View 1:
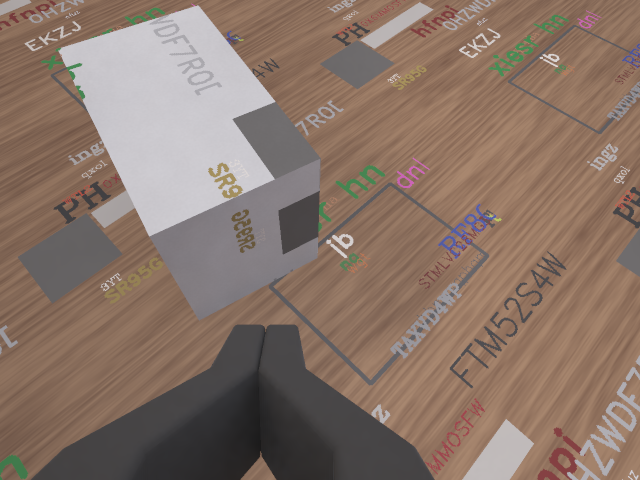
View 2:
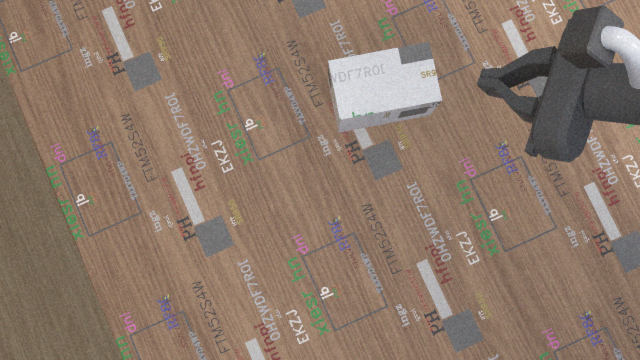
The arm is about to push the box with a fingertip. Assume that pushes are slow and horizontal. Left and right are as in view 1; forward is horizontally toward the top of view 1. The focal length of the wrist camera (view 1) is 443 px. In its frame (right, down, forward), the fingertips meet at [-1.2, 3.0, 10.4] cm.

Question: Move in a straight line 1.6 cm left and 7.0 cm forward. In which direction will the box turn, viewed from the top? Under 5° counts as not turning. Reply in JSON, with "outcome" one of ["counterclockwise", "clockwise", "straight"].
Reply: {"outcome": "counterclockwise"}

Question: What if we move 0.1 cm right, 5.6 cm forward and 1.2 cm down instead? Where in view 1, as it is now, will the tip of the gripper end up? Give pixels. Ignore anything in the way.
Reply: [283, 205]

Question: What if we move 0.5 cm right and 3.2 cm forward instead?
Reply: [293, 249]

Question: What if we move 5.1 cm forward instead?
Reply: [277, 192]

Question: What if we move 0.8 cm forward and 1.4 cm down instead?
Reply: [272, 351]

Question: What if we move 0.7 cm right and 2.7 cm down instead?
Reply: [300, 392]

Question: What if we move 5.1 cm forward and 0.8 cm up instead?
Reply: [274, 176]
